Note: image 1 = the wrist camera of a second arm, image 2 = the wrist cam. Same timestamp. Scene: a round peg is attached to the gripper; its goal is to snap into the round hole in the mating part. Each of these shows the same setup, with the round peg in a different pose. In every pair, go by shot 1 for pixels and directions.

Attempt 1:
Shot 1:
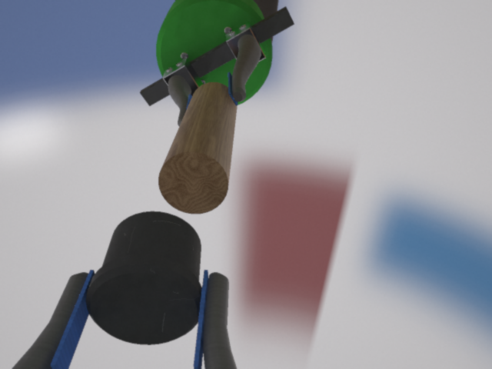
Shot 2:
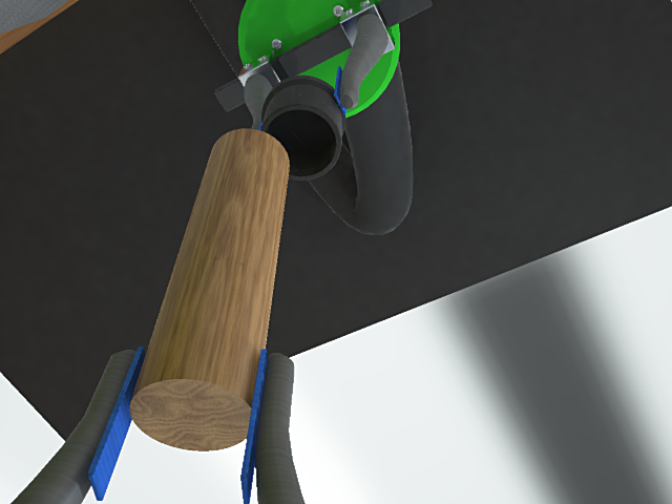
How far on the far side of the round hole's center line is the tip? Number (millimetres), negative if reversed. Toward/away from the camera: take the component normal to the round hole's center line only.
-11.7

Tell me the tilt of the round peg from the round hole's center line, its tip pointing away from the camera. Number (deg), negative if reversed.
-5
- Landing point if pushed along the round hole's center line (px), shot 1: [189, 221]

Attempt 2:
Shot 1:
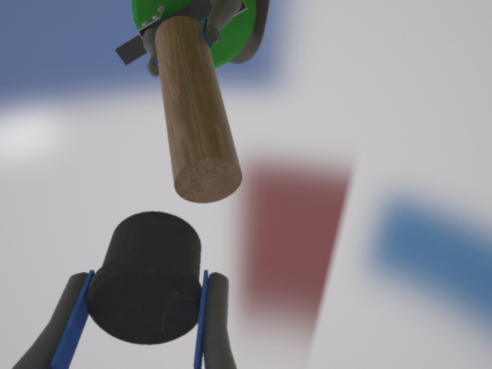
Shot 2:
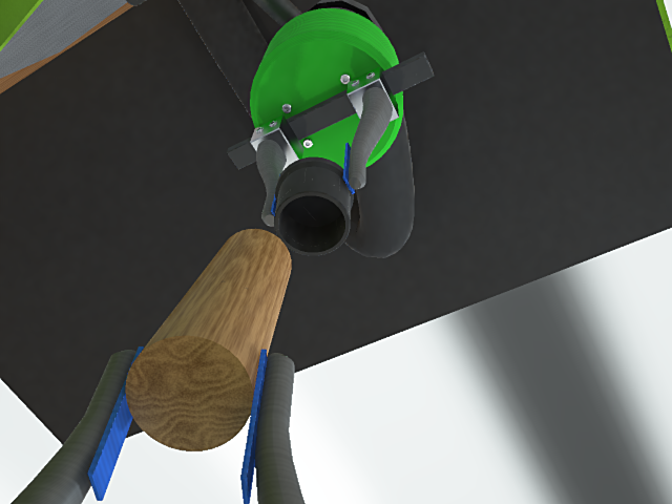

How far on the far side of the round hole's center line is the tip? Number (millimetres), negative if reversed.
-11.1

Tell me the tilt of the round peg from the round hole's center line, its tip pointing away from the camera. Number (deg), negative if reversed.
+16
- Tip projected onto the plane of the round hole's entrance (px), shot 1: [206, 224]

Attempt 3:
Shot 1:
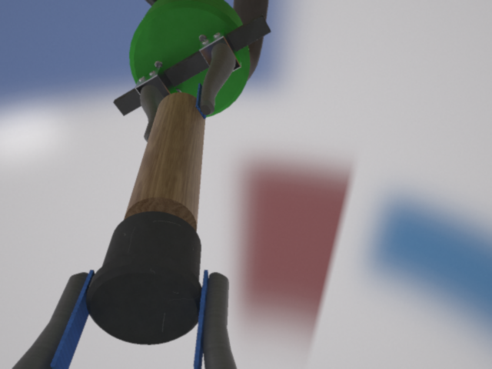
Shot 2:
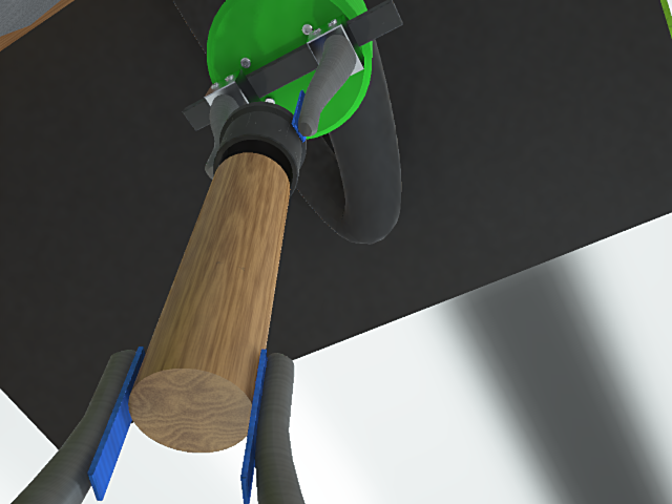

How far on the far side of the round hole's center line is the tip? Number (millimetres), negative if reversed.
-0.1

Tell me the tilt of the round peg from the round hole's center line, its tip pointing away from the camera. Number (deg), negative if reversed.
0
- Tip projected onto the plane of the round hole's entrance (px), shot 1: [156, 246]

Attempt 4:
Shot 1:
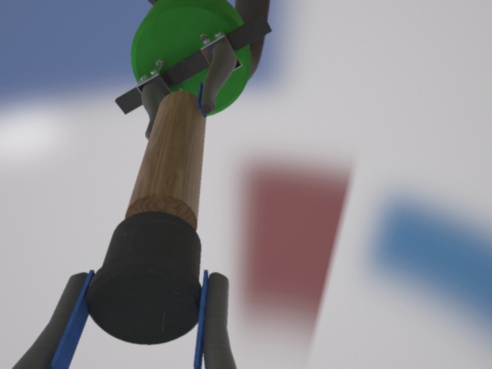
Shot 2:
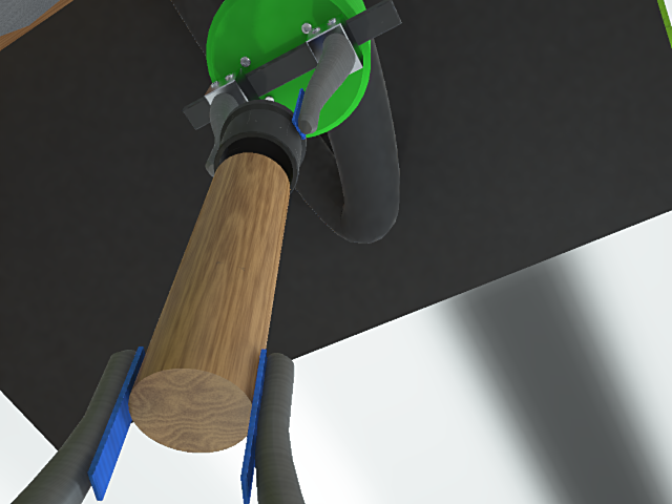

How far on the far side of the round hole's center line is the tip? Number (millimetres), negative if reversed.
0.0

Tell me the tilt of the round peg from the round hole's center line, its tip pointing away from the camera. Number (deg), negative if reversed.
0
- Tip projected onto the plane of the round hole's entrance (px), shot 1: [156, 246]

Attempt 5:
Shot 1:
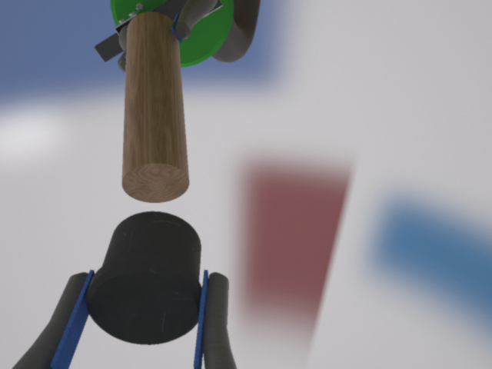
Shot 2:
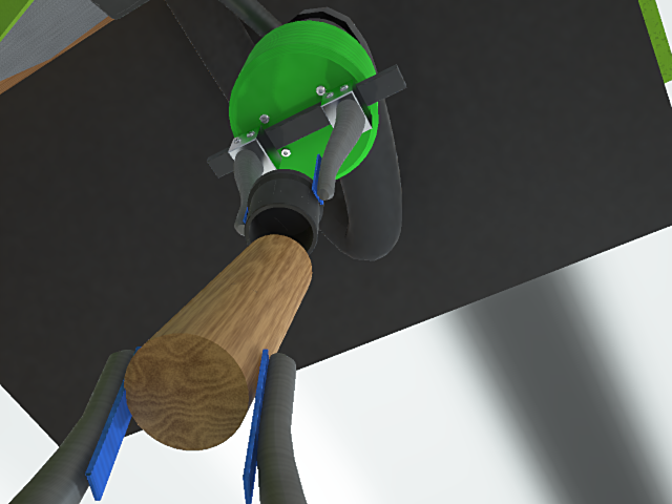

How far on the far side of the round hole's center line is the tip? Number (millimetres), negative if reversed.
-3.1

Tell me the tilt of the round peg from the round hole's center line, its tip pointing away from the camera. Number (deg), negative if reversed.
+19
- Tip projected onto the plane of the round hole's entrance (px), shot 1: [143, 236]
